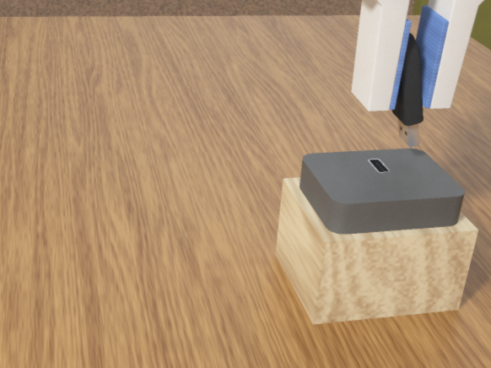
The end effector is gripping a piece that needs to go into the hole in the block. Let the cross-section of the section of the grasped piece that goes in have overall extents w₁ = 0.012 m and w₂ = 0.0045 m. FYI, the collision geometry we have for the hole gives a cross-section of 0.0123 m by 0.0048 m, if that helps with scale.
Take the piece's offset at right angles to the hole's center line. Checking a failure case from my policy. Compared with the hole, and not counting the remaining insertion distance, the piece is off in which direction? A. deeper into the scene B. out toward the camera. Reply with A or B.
A
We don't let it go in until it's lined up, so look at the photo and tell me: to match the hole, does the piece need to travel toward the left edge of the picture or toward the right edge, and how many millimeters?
Toward the left edge, 10.9 mm
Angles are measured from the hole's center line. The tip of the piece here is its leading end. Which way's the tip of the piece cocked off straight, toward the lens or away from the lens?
Away
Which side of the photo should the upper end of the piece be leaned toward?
The right.
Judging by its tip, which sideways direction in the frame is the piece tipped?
Right
